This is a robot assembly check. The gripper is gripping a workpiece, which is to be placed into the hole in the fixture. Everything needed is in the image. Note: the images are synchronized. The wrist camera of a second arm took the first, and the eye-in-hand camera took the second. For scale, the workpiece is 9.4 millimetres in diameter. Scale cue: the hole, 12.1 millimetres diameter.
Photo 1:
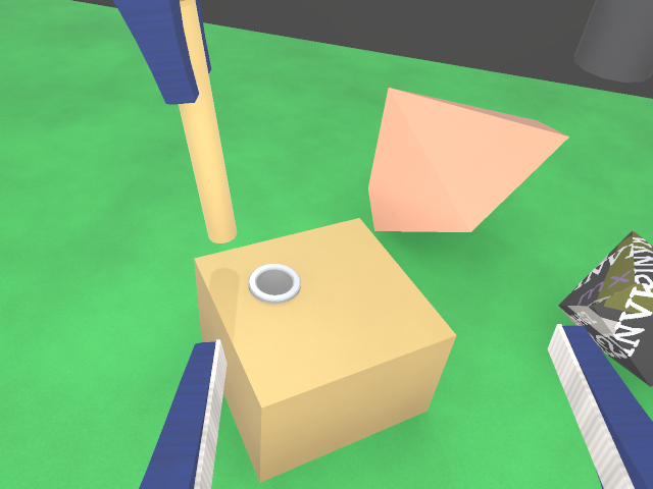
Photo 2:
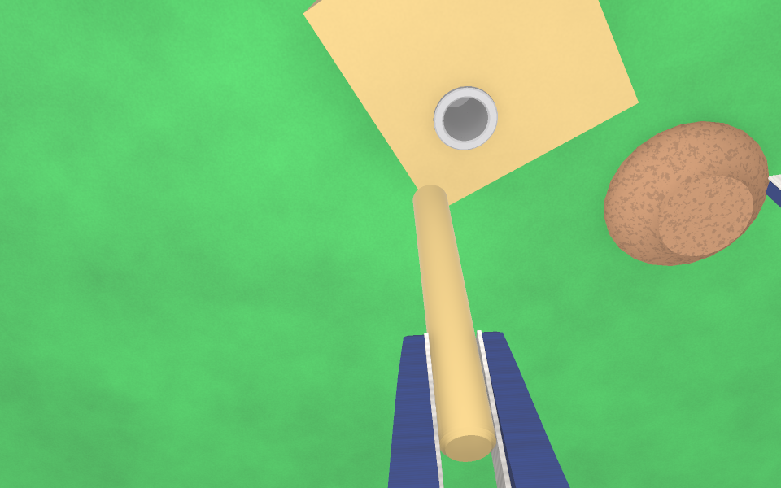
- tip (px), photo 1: (223, 236)
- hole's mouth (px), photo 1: (274, 280)
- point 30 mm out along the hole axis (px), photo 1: (277, 209)
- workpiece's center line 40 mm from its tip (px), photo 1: (201, 130)
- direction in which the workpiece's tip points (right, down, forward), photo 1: [0.03, 0.74, 0.67]
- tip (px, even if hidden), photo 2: (429, 197)
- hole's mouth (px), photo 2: (465, 120)
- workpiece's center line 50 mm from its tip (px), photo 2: (450, 330)
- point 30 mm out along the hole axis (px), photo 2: (481, 162)
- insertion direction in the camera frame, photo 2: [0.00, -0.51, 0.86]
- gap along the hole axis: 8.2 mm
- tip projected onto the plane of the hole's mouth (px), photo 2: (427, 185)
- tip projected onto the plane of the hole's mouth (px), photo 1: (224, 254)
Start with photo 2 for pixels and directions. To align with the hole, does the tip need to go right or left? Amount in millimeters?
right, 14.4 mm
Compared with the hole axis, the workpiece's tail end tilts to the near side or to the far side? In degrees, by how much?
far side, 6.8°
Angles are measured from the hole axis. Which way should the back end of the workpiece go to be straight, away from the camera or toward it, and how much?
Toward the camera, 6.8 degrees.
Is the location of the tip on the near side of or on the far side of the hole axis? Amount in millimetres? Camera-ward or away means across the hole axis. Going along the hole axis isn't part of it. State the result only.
far side, 16.0 mm
